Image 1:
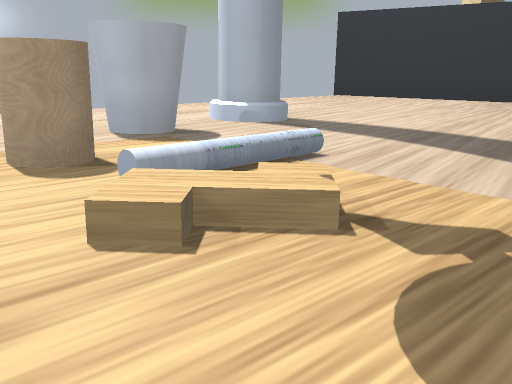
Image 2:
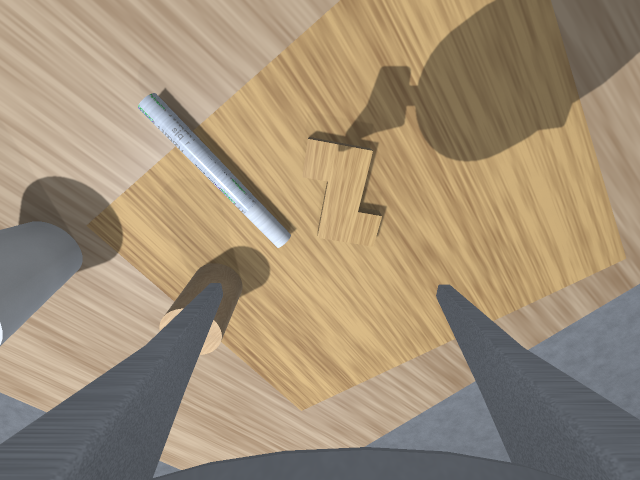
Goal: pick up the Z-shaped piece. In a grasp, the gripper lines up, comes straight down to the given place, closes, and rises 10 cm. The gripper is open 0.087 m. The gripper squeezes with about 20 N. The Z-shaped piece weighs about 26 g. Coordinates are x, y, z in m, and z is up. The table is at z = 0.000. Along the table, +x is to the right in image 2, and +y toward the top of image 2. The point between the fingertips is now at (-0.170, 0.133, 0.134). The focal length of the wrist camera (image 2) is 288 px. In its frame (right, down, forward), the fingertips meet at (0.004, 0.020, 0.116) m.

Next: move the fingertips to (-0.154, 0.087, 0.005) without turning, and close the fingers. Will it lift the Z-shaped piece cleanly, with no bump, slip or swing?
No

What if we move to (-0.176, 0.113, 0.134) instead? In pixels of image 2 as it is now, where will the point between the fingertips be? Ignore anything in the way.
(314, 328)

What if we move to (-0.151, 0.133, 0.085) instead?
(361, 238)

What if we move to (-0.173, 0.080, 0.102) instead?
(322, 332)

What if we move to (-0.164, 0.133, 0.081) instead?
(337, 235)

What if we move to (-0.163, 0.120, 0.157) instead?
(351, 358)

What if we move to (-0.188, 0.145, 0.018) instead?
(301, 185)

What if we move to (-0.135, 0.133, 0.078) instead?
(387, 232)

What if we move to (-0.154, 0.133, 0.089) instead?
(356, 241)
